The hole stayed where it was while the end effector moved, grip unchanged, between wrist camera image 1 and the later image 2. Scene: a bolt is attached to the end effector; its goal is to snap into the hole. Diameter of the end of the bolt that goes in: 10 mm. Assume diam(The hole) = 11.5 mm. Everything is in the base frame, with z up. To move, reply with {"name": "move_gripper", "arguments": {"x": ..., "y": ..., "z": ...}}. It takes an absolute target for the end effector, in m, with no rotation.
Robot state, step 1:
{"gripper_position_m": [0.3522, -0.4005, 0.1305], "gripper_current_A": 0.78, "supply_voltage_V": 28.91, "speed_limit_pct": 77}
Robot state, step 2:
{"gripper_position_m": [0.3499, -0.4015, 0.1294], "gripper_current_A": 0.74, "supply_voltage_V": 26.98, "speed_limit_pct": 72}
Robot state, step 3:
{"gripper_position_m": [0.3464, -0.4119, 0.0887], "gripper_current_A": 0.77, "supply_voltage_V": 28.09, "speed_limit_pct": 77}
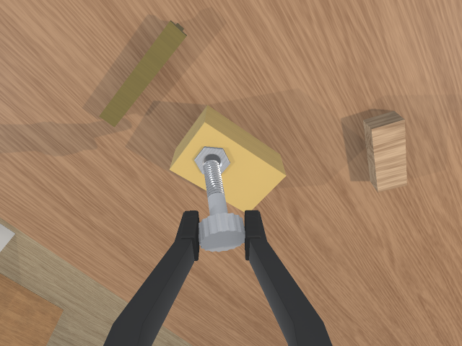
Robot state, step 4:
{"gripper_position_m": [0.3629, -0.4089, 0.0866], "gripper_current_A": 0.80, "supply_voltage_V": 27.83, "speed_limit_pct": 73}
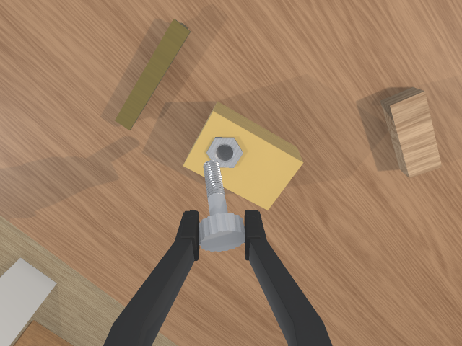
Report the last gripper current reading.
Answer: 0.80 A
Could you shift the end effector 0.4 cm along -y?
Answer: {"name": "move_gripper", "arguments": {"x": 0.3629, "y": -0.4129, "z": 0.0866}}
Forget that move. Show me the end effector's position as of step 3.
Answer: [0.3464, -0.4119, 0.0887]
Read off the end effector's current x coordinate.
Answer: 0.3629
